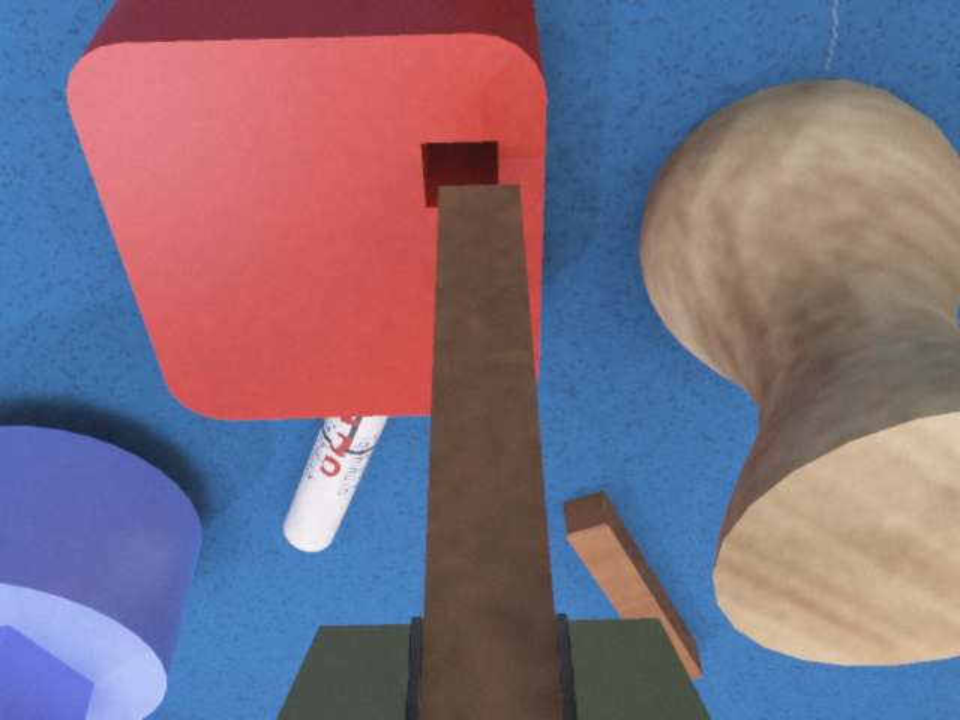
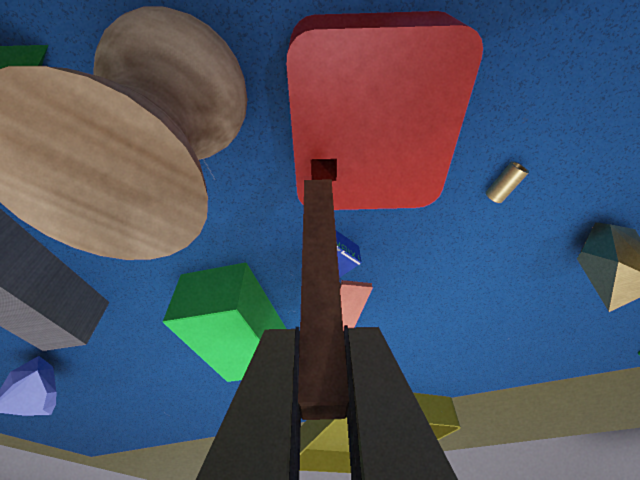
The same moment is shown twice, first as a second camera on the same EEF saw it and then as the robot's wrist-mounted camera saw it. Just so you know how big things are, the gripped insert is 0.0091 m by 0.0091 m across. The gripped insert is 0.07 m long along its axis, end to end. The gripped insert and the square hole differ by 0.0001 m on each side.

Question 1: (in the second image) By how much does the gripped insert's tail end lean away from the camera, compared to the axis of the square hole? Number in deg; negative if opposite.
1
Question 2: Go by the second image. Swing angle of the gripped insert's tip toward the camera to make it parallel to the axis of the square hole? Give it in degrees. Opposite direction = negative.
-1
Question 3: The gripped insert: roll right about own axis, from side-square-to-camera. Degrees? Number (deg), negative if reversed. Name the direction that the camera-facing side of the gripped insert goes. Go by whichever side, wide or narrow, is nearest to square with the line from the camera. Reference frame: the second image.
0
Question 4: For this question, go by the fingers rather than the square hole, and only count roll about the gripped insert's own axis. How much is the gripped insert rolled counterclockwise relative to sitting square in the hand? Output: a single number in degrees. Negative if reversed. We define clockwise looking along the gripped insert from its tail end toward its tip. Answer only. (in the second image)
0
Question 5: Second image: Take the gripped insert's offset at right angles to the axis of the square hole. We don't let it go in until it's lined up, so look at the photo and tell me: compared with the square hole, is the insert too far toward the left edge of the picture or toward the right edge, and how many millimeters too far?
Toward the left edge, 2.3 mm
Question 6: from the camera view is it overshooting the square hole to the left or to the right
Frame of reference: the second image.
to the left
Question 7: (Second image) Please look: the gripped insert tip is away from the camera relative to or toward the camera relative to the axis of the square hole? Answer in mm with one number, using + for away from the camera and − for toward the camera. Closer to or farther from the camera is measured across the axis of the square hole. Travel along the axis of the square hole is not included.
1.1
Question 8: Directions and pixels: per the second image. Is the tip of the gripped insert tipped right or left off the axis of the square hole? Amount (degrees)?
0°
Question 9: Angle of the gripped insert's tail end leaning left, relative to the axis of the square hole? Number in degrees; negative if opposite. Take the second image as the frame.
0
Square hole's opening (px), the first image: (460, 175)
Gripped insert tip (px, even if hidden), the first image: (480, 217)
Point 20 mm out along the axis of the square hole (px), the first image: (460, 276)
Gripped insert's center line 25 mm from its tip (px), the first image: (483, 363)
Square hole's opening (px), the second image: (323, 170)
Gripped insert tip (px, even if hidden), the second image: (318, 190)
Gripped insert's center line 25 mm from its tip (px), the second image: (319, 242)
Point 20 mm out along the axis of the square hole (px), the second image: (325, 204)
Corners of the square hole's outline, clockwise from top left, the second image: (310, 159), (337, 158), (336, 181), (311, 181)
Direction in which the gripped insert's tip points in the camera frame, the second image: [-0.02, -0.71, 0.71]
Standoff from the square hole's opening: 10.7 mm
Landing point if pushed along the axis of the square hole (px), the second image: (317, 173)
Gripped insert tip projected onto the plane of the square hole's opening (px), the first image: (478, 166)
